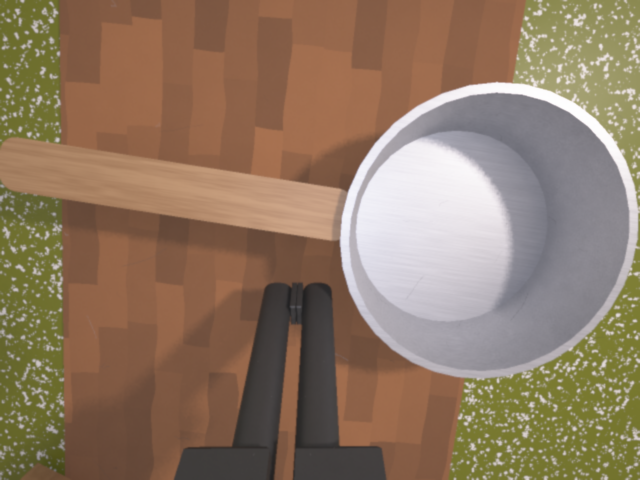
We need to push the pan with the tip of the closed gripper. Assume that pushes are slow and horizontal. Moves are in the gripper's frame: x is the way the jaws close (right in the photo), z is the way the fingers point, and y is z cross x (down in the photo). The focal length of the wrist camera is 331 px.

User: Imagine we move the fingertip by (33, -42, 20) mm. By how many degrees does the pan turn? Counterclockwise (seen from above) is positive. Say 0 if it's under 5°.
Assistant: -21

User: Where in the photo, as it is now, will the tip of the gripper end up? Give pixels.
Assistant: (367, 192)

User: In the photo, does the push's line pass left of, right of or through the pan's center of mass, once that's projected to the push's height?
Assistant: Left of it
